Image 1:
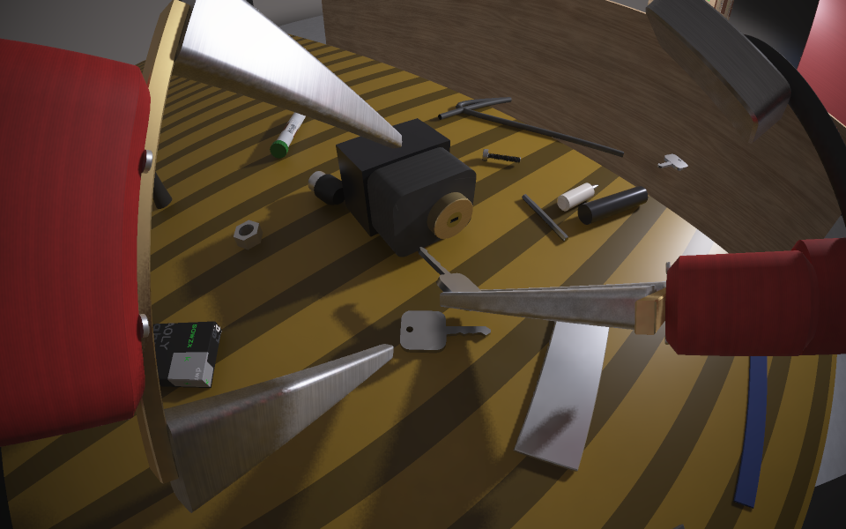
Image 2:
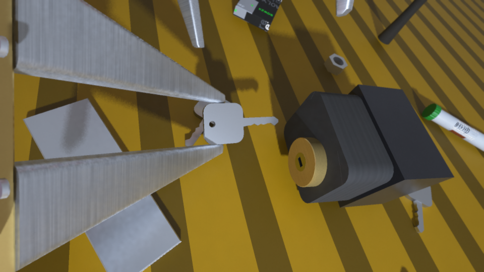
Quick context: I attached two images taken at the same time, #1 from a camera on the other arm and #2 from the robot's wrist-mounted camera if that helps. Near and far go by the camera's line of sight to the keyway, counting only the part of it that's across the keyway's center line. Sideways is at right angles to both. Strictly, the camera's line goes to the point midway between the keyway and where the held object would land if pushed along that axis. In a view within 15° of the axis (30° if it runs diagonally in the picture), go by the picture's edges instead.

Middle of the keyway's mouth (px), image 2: [300, 162]
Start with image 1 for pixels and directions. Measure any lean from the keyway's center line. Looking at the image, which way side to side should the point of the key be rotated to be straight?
Right
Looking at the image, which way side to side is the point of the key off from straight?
Left
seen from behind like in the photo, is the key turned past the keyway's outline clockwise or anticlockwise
clockwise
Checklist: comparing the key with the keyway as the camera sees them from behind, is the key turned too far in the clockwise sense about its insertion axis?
Yes
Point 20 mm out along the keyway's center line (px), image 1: [474, 238]
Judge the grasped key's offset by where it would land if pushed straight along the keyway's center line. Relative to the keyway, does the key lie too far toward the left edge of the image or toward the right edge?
It lies too far toward the left edge.
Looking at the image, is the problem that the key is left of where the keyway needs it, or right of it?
It's left of it.
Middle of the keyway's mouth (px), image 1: [454, 219]
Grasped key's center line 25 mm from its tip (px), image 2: [243, 122]
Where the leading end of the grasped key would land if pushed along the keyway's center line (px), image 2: [287, 121]
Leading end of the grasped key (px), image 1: [419, 248]
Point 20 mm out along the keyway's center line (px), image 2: [272, 162]
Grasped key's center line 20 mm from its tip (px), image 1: [441, 269]
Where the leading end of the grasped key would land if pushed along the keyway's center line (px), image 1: [412, 240]
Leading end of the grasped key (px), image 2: [277, 120]
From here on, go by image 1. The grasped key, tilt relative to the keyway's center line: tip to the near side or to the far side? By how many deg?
4° to the near side
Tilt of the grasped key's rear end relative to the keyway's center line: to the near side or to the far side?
Far side
